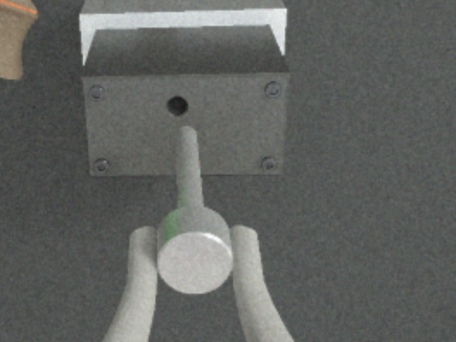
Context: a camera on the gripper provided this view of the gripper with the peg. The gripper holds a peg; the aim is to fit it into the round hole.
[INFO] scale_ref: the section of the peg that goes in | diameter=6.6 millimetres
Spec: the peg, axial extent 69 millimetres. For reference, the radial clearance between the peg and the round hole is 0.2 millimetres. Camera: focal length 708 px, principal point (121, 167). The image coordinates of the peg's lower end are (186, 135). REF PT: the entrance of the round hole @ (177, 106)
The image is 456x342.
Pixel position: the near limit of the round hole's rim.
(176, 97)
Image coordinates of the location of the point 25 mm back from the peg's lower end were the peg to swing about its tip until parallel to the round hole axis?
(187, 173)
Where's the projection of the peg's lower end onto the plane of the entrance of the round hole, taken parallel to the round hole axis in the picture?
(185, 108)
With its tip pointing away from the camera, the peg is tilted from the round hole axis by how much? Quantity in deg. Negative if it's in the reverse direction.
0
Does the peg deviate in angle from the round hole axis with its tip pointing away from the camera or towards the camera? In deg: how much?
0°
